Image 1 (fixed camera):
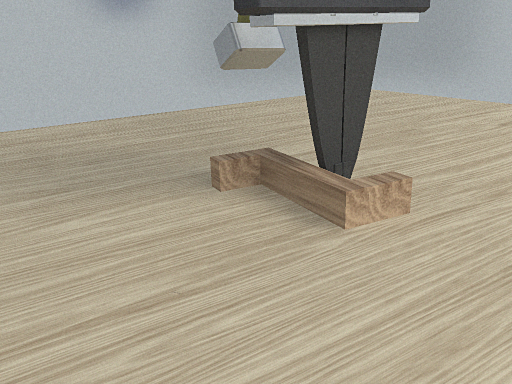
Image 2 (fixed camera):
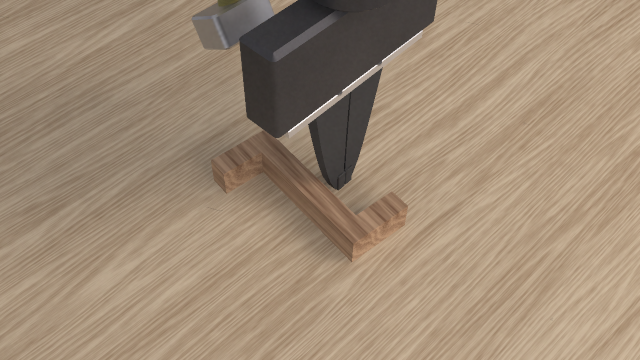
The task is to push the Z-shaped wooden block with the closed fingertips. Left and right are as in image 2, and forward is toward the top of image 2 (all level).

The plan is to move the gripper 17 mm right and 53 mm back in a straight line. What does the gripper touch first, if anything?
The Z-shaped wooden block
